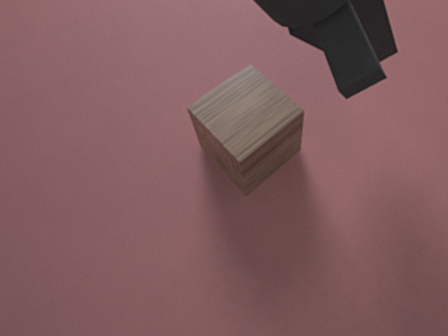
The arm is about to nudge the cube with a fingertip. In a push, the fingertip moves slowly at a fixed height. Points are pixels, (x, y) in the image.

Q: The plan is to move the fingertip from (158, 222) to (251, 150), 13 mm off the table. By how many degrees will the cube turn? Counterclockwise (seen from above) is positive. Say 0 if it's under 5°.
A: 28
